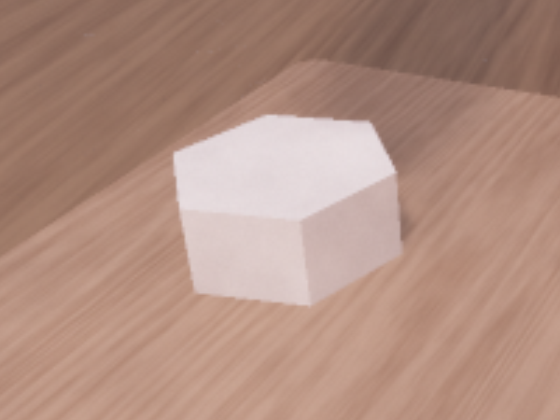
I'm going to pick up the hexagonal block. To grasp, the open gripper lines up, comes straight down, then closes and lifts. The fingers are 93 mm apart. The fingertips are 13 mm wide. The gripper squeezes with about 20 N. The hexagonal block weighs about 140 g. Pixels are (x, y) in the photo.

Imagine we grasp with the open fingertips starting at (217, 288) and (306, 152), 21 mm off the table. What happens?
A finger hits the hexagonal block on the way in.
